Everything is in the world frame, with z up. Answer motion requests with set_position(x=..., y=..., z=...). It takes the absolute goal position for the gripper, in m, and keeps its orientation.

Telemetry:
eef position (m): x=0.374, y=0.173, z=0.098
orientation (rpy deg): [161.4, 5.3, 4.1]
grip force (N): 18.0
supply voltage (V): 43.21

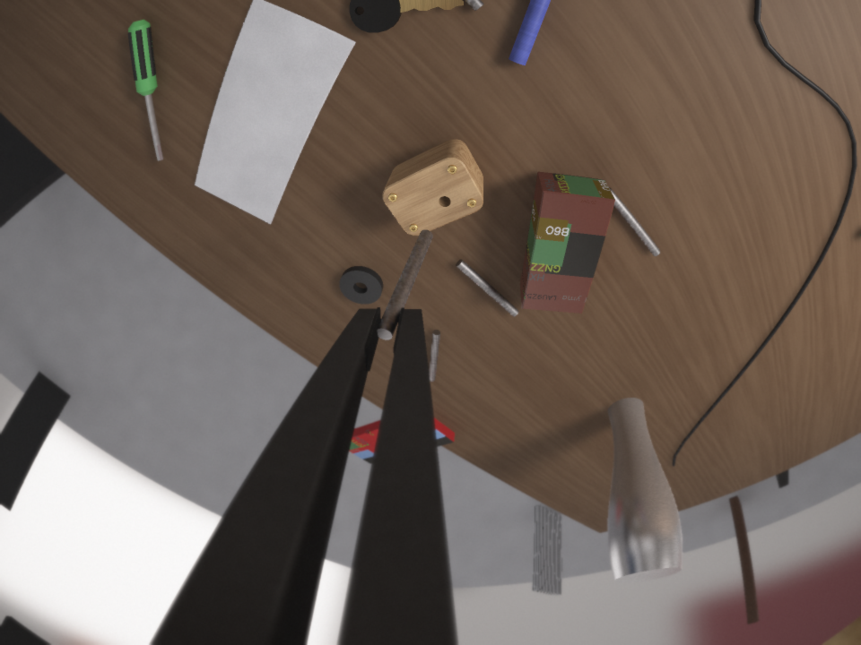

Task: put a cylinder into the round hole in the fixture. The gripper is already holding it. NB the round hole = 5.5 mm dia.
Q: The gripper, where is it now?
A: x=0.374, y=0.173, z=0.098
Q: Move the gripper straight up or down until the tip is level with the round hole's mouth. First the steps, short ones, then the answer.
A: Now at x=0.374, y=0.173, z=0.098
Move by x=0.000, y=0.000, z=-0.032
x: 0.374 + 0.000 = 0.374
y: 0.173 + 0.000 = 0.173
z: 0.098 - 0.032 = 0.066
Final answer: set_position(x=0.374, y=0.173, z=0.066)
